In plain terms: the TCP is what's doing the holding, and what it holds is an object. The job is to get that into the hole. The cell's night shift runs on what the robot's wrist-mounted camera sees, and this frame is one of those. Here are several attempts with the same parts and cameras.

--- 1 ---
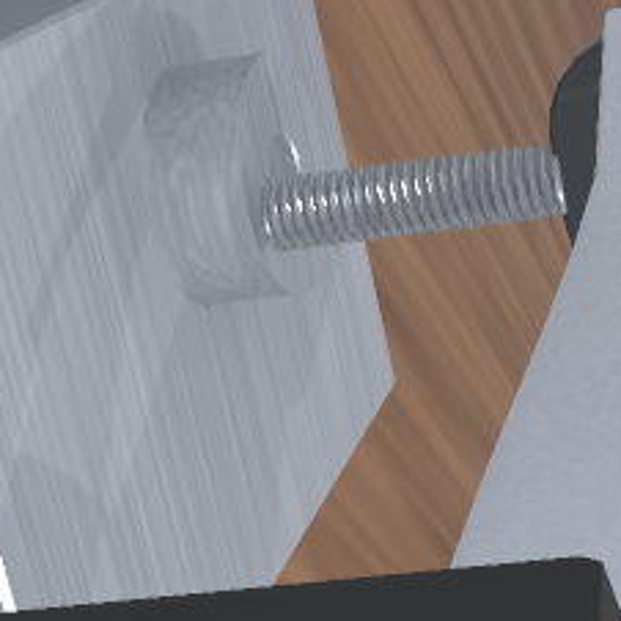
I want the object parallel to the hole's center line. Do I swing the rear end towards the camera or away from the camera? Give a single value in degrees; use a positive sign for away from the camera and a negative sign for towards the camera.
0
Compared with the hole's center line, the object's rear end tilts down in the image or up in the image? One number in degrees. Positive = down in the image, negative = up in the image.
0
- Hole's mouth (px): [286, 173]

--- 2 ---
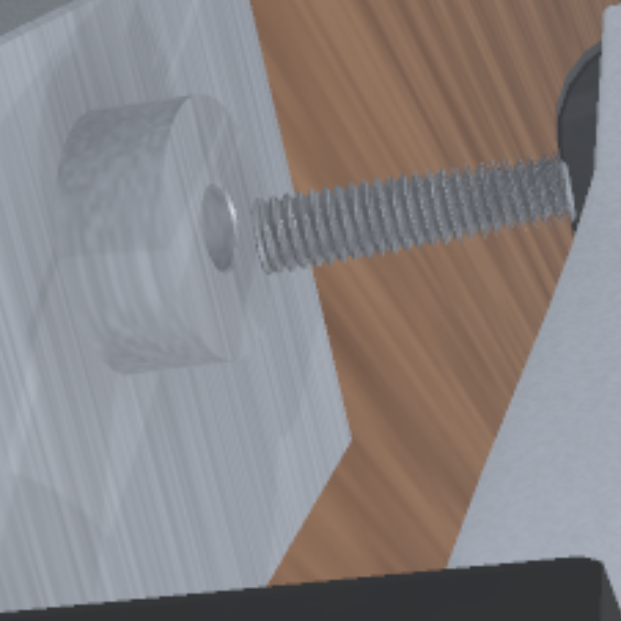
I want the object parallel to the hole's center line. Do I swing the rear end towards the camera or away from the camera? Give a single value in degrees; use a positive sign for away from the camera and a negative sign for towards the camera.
-11
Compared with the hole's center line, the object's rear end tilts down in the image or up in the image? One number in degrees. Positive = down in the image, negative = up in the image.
-2
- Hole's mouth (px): [220, 227]
